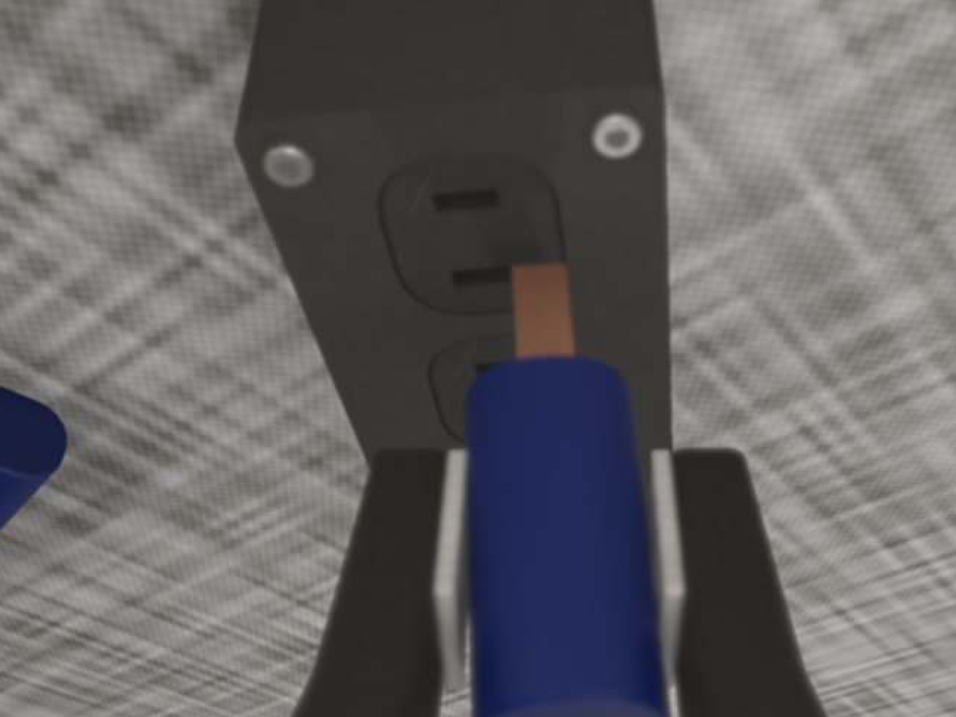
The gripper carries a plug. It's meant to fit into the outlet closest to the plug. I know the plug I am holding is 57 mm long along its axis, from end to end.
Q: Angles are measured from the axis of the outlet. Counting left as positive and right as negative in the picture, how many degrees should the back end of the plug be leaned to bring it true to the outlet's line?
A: 2°
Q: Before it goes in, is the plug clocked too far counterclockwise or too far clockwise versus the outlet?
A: clockwise
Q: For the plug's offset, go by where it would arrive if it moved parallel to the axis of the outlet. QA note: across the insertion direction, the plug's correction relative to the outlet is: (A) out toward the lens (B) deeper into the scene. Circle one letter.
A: A
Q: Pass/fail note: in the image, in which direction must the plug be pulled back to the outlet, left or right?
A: Left
